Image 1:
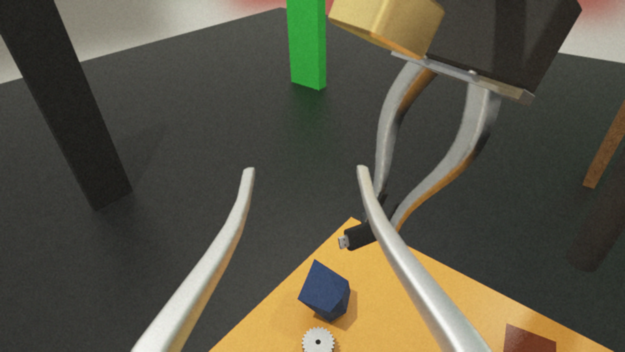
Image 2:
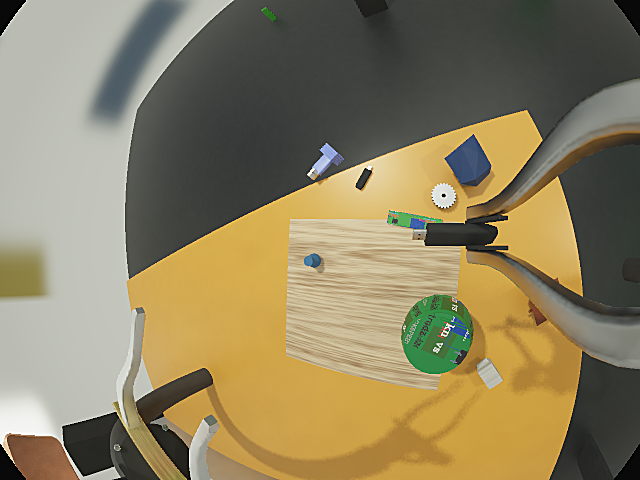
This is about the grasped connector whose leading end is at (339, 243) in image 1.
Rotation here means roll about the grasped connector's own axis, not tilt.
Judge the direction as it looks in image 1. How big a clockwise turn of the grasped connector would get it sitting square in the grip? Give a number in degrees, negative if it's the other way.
32
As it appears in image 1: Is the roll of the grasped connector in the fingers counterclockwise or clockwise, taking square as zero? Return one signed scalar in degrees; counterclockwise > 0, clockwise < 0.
32
